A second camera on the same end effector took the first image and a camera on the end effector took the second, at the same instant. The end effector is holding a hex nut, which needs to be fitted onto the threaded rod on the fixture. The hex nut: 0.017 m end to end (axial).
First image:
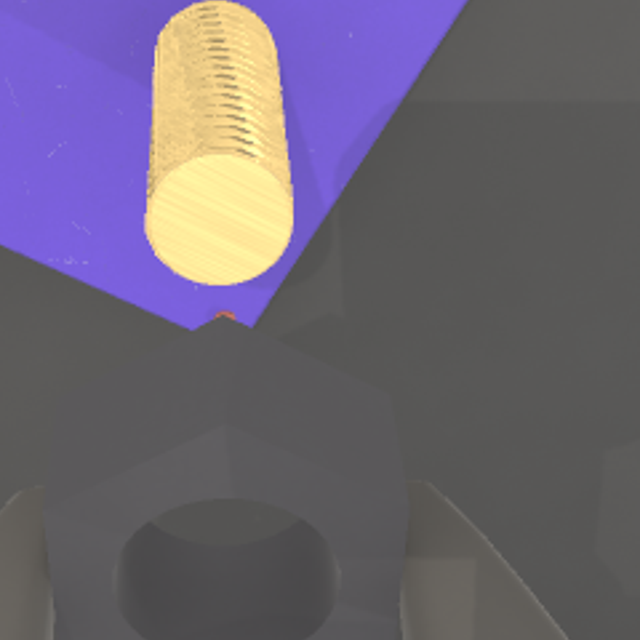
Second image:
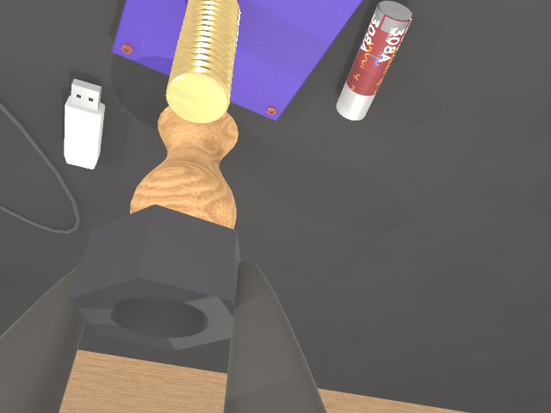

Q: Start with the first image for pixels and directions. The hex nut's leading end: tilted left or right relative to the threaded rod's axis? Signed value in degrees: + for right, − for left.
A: 0
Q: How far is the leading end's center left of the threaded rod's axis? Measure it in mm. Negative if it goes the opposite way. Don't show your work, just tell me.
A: 0.1
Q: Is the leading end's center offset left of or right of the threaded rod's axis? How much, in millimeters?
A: 0.1 mm left
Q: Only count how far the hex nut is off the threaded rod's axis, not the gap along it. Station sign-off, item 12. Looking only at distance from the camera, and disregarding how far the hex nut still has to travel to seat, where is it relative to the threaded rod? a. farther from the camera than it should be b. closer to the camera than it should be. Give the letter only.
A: b
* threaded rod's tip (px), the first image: [219, 224]
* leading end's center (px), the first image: [224, 469]
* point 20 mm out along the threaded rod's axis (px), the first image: [221, 306]
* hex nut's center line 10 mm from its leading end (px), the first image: [225, 534]
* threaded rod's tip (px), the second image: [197, 100]
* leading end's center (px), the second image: [172, 251]
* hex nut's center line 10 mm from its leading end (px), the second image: [165, 289]
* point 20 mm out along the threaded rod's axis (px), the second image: [188, 147]
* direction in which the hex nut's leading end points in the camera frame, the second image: [0.01, -0.79, 0.61]
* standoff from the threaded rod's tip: 53.1 mm
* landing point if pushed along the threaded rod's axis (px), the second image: [198, 105]
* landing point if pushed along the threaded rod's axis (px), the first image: [218, 212]
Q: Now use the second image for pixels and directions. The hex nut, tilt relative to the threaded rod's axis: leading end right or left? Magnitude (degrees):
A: 0°
